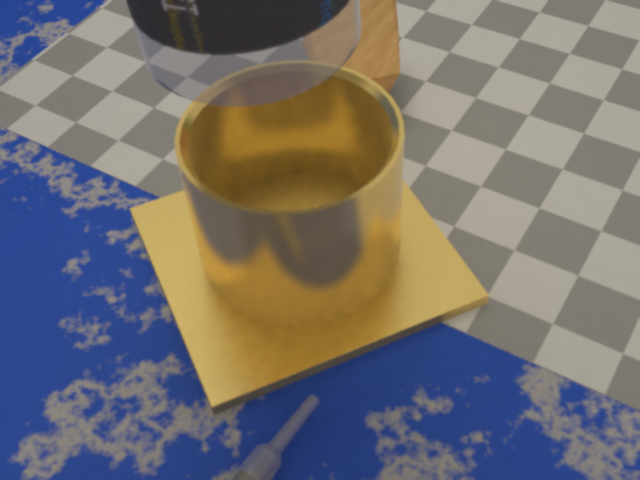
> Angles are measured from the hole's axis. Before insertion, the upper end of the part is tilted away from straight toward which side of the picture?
Left

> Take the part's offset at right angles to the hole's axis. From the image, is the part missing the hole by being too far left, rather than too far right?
Yes

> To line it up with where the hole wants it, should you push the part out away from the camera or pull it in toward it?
Pull in
